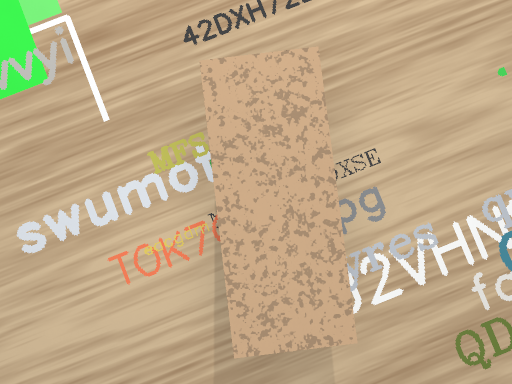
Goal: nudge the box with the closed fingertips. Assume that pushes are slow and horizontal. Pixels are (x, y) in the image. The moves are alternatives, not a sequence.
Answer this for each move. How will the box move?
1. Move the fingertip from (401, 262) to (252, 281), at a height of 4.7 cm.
It slides, and turns clockwise by about 35° (seen from above).
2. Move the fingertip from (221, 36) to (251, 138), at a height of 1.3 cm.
It slides along with almost no turn.
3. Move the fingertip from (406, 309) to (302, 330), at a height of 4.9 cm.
It slides, and turns clockwise by about 20° (seen from above).
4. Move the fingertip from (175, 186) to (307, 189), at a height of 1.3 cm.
It slides, and turns clockwise by about 30° (seen from above).
